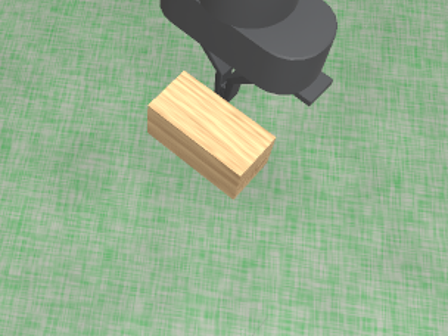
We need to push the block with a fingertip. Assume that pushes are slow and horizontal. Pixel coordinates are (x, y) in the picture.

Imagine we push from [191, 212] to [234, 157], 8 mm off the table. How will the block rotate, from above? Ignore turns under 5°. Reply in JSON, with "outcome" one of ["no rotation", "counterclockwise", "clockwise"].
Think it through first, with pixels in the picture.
In the picture, it goes mostly up.
The center of mass is at [208, 134]. Projected to the push's height, it's at [207, 142].
The push's line passes right of the center of mass.
Pushing up, right of the center of mass, turns it counterclockwise.
Answer: {"outcome": "counterclockwise"}
